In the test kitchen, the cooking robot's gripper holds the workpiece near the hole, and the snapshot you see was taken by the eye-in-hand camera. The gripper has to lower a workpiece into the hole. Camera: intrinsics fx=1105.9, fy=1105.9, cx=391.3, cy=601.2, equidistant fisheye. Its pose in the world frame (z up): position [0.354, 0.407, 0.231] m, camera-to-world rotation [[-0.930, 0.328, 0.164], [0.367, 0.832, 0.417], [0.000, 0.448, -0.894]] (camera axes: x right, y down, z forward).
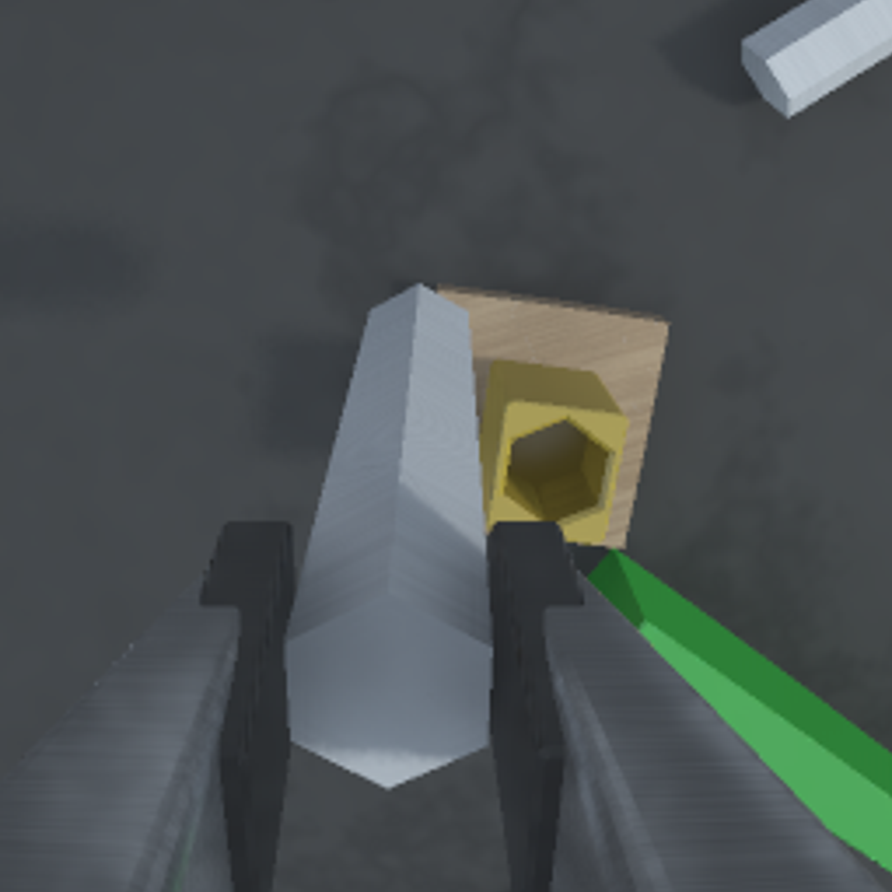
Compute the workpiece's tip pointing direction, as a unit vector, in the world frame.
[-0.06, -0.02, -1.00]
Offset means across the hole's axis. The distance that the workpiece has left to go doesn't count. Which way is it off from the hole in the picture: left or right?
Left
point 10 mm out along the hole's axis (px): (564, 494)
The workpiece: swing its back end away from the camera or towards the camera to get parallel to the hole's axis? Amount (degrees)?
towards, 1.4 degrees
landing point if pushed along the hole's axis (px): (417, 322)
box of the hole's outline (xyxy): [504, 423, 608, 524]
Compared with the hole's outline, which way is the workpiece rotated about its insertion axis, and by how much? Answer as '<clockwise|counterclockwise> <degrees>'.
counterclockwise 6.6
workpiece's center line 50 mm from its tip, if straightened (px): (428, 428)
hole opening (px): (556, 474)
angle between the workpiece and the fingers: 3.3 degrees
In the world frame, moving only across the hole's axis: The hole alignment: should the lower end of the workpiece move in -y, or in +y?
+y
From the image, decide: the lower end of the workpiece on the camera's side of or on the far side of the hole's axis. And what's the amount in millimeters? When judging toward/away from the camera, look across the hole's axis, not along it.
camera's side, 35 mm
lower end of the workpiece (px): (419, 337)
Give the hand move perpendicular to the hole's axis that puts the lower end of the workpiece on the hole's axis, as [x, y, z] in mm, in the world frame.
[-13.8, 36.2, 0.0]
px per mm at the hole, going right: 5.4
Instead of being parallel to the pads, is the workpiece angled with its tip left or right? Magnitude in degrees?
right, 2.6 degrees
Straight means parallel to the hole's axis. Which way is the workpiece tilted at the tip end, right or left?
Right
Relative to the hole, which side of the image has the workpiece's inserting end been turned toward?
Right
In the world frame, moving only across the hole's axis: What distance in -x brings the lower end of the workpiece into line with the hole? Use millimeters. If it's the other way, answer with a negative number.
14
